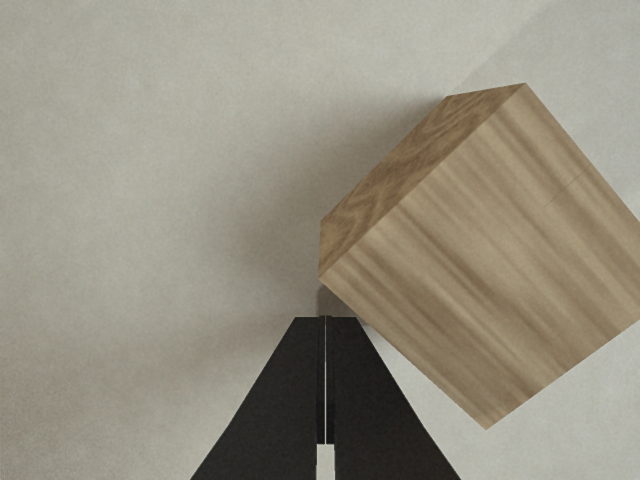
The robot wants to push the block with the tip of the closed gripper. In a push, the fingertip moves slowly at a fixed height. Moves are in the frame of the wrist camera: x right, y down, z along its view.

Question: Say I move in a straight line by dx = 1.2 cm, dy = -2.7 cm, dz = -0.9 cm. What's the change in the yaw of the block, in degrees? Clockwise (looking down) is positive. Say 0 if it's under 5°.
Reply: 14

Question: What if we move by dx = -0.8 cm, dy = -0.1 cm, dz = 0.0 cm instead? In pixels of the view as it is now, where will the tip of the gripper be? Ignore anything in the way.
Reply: (299, 328)

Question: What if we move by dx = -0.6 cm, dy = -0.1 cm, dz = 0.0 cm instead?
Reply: (307, 329)
